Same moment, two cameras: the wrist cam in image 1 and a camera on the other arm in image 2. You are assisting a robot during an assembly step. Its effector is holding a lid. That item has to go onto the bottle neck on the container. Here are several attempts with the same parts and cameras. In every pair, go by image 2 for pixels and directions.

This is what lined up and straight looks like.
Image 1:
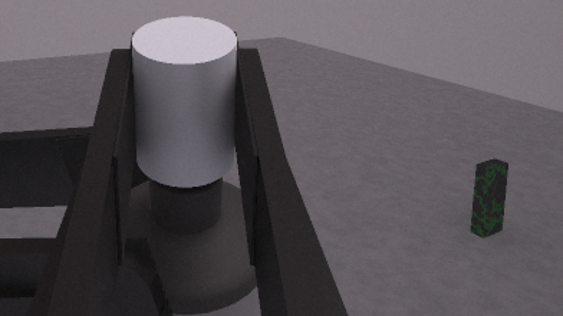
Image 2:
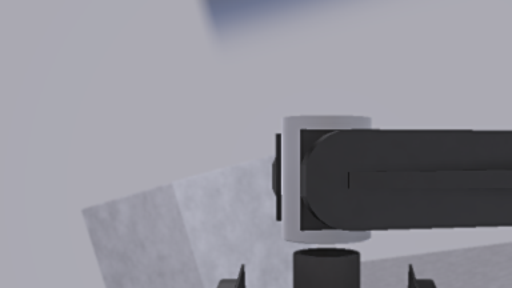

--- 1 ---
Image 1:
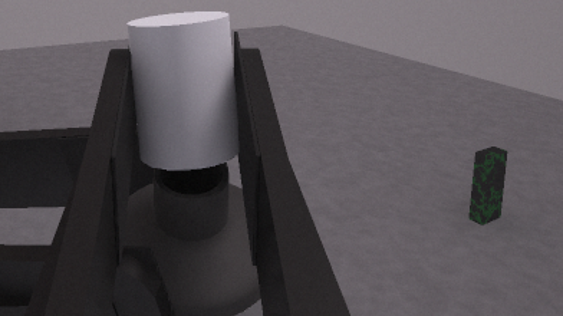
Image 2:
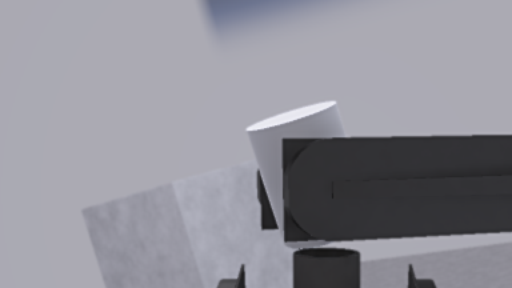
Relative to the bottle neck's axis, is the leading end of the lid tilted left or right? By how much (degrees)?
right, 17°

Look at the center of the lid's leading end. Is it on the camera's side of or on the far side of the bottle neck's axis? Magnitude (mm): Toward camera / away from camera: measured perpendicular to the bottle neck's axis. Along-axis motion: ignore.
camera's side, 0.1 mm

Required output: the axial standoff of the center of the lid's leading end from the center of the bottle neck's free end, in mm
4.5 mm

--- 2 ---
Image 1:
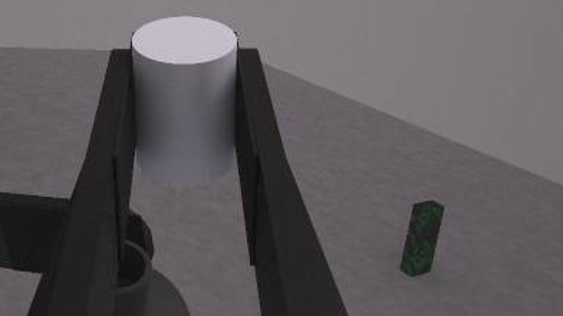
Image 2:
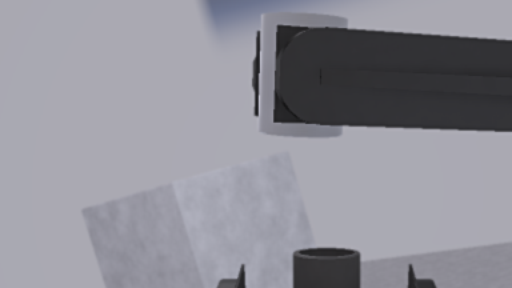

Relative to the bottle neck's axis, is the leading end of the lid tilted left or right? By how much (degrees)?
left, 3°

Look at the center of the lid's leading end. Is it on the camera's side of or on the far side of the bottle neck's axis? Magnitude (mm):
far side, 9.1 mm

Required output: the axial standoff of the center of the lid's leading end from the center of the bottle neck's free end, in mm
24.3 mm
